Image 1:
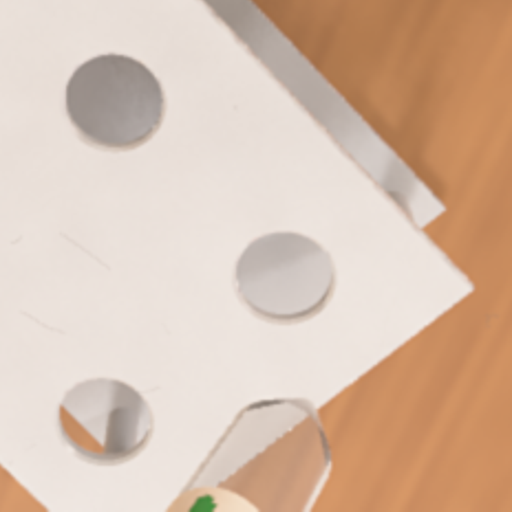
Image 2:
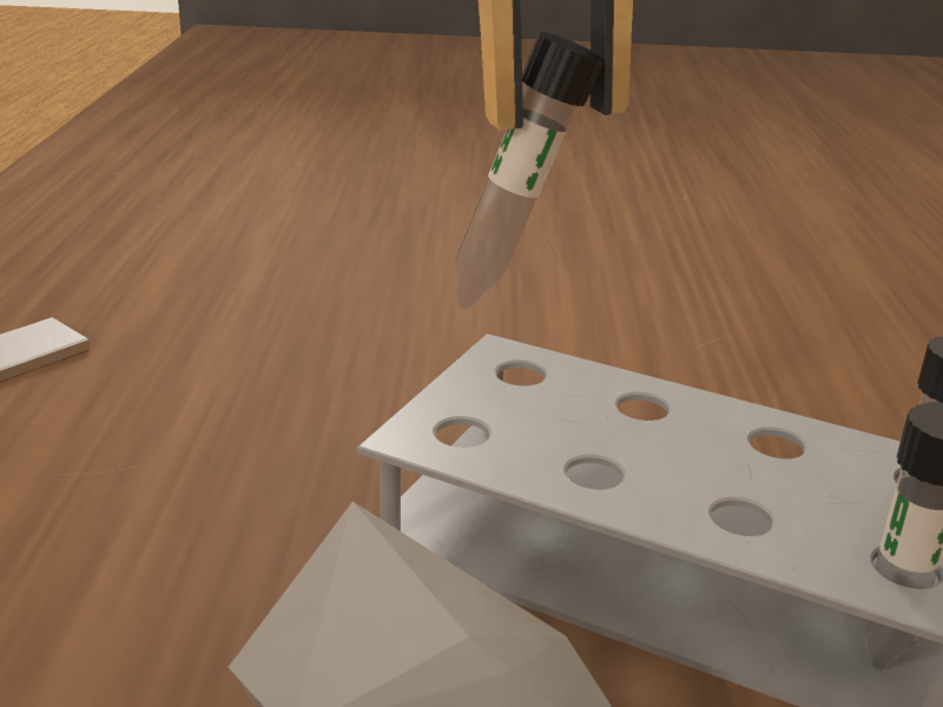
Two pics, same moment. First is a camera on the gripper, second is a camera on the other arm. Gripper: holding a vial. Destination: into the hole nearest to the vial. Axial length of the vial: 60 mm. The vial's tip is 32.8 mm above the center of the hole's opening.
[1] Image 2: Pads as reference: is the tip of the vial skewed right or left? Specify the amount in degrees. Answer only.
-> 23 deg left

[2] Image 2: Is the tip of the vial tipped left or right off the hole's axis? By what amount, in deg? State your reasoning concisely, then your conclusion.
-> Tip at (463, 305)
50 mm back along its center line: (552, 93)
If it were straight, that would be at (471, 78)
The difference has a component of 81.4 px right
At about 5.0 px/mm, that's 81.4 / 5.0 = 16.3 mm
Its tail end leans asin(16.3 / 50) = 19° that way, so its tip points left
Answer: 19 deg left

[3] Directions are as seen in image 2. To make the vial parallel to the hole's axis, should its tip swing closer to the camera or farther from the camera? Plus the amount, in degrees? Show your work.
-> If it were straight, the vial would be seen about 65° from end-on
It's seen about 68° from end-on
Its tail end leans 68 - 65 = 3° farther from the camera, so its tip points closer to the camera
Answer: 3 deg farther

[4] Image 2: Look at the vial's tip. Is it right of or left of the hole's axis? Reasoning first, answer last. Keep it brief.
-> Tip at (463, 305), hole at (462, 431)
Gap along the axis ≈ 32.8 mm
Pushed straight in, it lands at (458, 432)
Its miss has a component of 4.0 px left
Scale that way ≈ 4.26 px/mm
Offset = 4.0 / 4.26 = 0.9 mm
Answer: left
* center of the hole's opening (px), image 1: (284, 277)
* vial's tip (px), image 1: (304, 409)
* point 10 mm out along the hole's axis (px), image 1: (287, 313)
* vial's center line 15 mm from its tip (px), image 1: (264, 472)
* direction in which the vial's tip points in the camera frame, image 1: [0.39, -0.15, 0.91]
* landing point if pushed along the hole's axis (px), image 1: (291, 277)

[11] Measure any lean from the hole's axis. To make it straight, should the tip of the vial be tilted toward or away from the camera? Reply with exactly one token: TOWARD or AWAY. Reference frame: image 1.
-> TOWARD

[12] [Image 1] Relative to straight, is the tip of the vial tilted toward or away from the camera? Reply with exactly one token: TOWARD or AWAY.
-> AWAY
